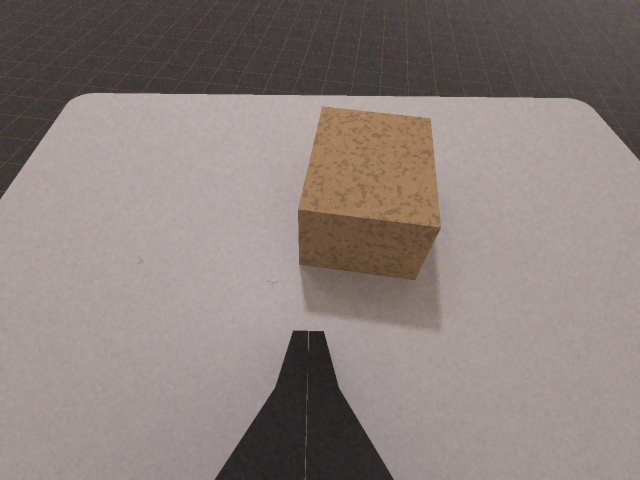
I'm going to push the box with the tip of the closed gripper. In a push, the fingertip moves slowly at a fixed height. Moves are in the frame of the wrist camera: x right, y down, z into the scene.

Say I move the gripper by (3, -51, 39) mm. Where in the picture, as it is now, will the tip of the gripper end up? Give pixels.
(316, 214)

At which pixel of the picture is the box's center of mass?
(366, 189)

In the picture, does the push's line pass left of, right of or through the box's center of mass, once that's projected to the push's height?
Left of it

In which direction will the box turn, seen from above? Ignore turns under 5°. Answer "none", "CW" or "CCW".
CW

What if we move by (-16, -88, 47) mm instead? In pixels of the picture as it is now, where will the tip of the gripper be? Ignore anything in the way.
(281, 145)
